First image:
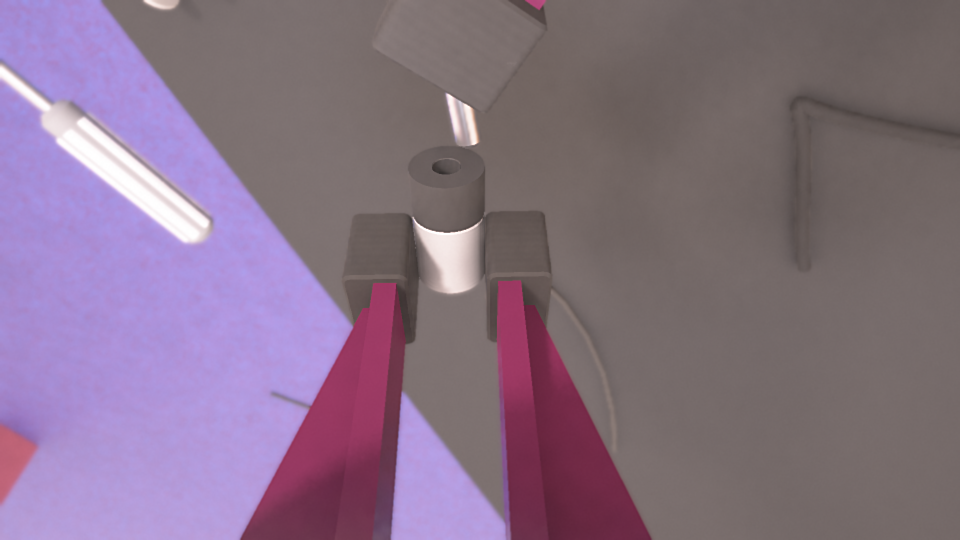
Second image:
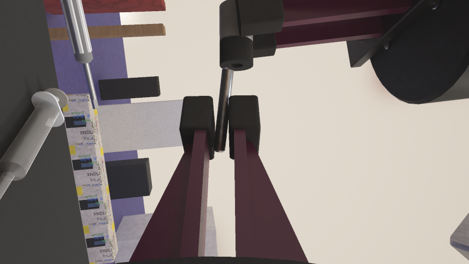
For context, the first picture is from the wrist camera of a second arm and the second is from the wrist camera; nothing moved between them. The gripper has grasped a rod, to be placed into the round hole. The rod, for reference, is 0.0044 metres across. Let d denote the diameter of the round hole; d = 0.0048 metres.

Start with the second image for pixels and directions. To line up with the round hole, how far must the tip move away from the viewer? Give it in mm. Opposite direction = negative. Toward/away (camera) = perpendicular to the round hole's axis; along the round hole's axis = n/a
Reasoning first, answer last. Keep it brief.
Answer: The second image: tip at (228, 68), round hole at (236, 65)
The first image: tip at (469, 144), round hole at (446, 166)
Let g be the gap along the axis, d the offset away from the second image's camera, and s the offset to the right in the second image
s ≈ -3.2 mm
In the second image it looks 0.8 mm out along the axis: 0.94 g + 0.33 d = 0.8
In the first image it looks 4.1 mm across the axis (right is positive): -1.0 d - 0.08 s = 4.1
Solving: g = 2.2 mm, d = -3.8 mm
Answer: 3.8
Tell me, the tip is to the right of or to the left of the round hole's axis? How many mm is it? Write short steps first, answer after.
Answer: Tip at (228, 68), round hole at (236, 65)
Gap along the axis ≈ 2.2 mm
Pushed straight in, it lands at (228, 62)
Its miss has a component of 8.4 px to the left
Scale that way ≈ 2.66 px/mm
Offset = 8.4 / 2.66 = 3.2 mm
Answer: left, 3.2 mm
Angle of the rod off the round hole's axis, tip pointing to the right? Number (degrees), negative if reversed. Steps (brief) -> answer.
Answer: Tip at (228, 68)
30 mm back along its center line: (219, 148)
If it were straight, that would be at (229, 149)
The difference has a component of 10.0 px to the left
At about 2.74 px/mm, that's 10.0 / 2.74 = 3.6 mm
Its back end leans asin(3.6 / 30) = 7° that way, so its tip points to the right
Answer: 7
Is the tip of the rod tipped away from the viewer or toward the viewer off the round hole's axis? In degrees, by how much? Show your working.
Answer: If it were straight, the rod would be seen about 71° from end-on
It's seen about 81° from end-on
Its back end leans 81 - 71 = 10° away from the viewer, so its tip points toward the viewer
Answer: toward, 10°
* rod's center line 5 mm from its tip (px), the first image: (464, 116)
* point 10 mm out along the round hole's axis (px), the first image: (443, 111)
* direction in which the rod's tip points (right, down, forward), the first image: [0.17, 0.80, 0.57]
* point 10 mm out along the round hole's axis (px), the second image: (236, 91)
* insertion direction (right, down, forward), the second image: [-0.01, -0.99, 0.12]
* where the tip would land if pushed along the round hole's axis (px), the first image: (469, 155)
